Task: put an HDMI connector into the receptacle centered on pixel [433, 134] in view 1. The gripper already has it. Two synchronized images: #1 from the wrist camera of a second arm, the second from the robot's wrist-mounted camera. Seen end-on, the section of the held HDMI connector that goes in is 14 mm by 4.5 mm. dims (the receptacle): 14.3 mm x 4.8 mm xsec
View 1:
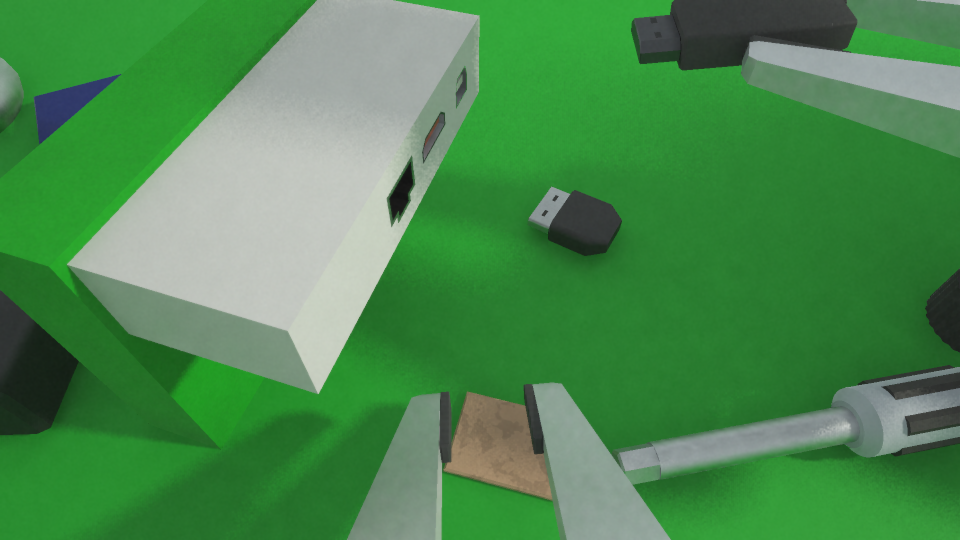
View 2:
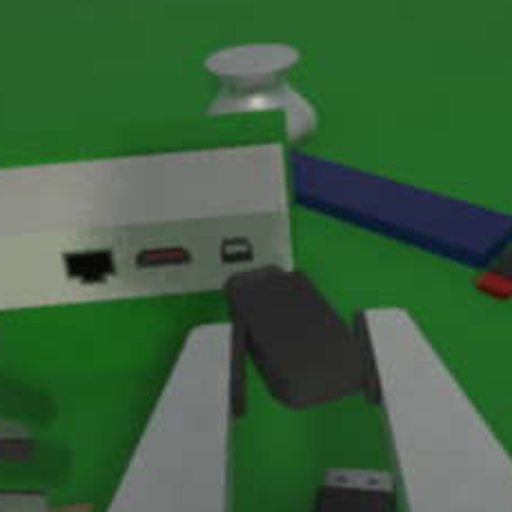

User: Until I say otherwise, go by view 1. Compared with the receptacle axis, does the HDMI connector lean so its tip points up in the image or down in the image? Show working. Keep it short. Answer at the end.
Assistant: Tip at (635, 38)
30 mm back along its center line: (771, 26)
If it were straight, that would be at (770, 62)
The difference has a component of 39.4 px up in the image
At about 4.92 px/mm, that's 39.4 / 4.92 = 8.0 mm
Its tail end leans asin(8.0 / 30) = 15° that way, so its tip points down in the image
Answer: down

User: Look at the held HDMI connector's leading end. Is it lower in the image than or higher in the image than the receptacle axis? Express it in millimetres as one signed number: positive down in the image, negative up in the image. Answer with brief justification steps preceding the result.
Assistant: Tip at (635, 38), receptacle at (433, 134)
Gap along the axis ≈ 40.8 mm
Pushed straight in, it lands at (468, 8)
Its miss has a component of 129.7 px up in the image
Scale that way ≈ 4.33 px/mm
Offset = 129.7 / 4.33 = 30.0 mm
Answer: -30.0

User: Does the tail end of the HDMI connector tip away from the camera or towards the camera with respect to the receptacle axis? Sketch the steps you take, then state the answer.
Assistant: If it were straight, the HDMI connector would be seen about 89° from end-on
It's seen about 99° from end-on
Its tail end leans 99 - 89 = 10° away from the camera, so its tip points towards the camera
Answer: away

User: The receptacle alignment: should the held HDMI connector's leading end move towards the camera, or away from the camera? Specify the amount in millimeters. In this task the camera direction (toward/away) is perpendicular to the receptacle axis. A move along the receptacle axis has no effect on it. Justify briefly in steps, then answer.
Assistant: View 1: tip at (635, 38), receptacle at (433, 134)
View 2: tip at (253, 277), receptacle at (163, 256)
Let g be the gap along the axis, d the offset away from view 1's camera, and s the offset downward in view 1
s ≈ -30.0 mm
In view 1 it looks 41.3 mm out along the axis: 0.95 g + 0.3 d + 0.03 s = 41.3
In view 2 it looks 20.2 mm across the axis (right is positive): 0.95 d - 0.33 s = 20.2
Solving: g = 41.0 mm, d = 10.8 mm
Answer: towards, 10.8 mm
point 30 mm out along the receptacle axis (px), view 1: (554, 160)
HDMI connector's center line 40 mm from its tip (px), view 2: (317, 370)
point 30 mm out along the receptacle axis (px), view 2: (151, 323)
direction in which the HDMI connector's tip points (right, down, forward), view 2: [-0.32, -0.27, 0.91]
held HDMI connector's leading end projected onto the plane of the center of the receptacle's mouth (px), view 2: (252, 191)

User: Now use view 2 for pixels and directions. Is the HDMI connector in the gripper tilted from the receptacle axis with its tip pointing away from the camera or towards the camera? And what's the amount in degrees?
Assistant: away, 10 degrees

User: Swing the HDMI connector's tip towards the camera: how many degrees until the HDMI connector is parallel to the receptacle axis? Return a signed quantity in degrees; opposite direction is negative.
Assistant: 10
